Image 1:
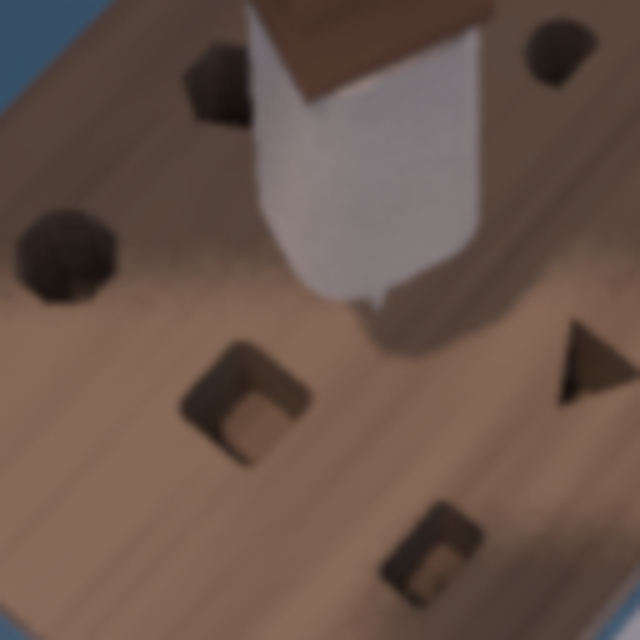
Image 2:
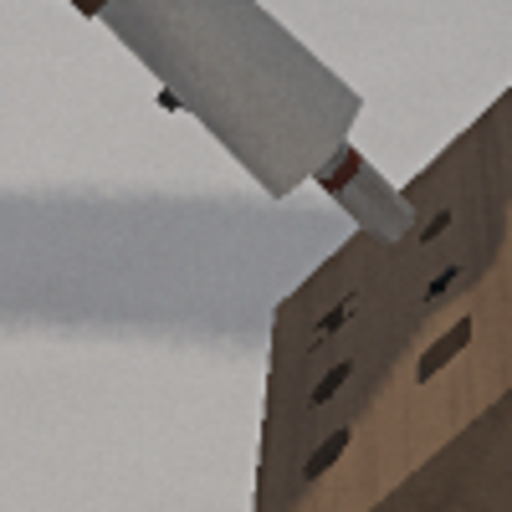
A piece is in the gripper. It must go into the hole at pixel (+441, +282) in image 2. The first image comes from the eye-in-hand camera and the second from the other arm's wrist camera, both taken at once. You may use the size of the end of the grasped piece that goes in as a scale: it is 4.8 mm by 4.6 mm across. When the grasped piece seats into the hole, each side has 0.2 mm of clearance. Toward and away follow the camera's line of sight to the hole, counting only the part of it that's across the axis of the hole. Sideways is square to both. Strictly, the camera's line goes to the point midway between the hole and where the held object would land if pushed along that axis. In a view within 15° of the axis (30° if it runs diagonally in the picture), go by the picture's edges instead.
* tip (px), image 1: [371, 274]
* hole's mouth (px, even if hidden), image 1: [408, 223]
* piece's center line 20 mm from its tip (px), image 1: [367, 140]
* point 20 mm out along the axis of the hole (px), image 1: [409, 92]
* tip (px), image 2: [401, 230]
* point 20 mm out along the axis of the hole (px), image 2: [302, 148]
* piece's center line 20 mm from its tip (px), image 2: [255, 88]
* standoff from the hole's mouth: 8.9 mm
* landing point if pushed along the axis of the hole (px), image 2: [463, 290]
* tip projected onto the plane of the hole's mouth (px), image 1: [373, 323]
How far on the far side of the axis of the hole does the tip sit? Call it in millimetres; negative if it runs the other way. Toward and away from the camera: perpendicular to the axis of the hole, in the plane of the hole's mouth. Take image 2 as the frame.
-7.6
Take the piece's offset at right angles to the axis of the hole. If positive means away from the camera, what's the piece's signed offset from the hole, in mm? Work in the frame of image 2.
-7.6 mm
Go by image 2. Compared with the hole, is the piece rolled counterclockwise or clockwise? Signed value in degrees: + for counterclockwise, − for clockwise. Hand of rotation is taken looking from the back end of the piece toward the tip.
-23
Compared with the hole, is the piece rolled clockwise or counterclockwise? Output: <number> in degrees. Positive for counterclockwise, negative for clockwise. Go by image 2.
-23
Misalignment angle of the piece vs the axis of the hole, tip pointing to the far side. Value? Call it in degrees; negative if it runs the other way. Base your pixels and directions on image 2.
0
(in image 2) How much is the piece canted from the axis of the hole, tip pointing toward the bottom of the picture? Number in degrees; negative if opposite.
0
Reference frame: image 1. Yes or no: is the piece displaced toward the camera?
Yes
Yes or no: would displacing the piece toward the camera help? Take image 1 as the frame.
No
